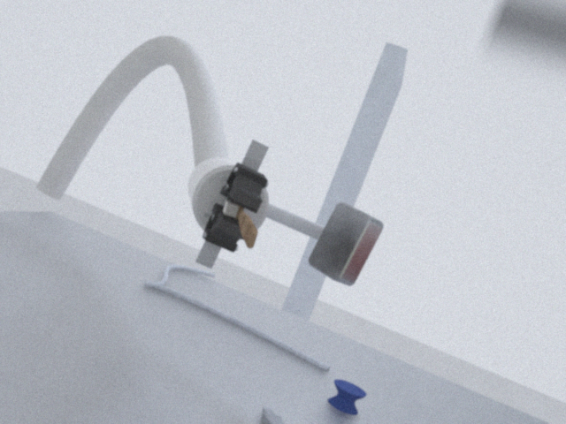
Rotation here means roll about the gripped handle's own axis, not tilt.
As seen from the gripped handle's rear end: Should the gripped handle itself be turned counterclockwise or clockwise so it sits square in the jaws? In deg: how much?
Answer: counterclockwise, 8.6°
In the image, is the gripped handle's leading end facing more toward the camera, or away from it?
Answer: toward
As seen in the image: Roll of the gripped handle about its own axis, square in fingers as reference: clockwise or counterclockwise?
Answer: counterclockwise
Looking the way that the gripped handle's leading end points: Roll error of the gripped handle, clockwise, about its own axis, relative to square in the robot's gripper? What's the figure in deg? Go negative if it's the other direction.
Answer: 8.6
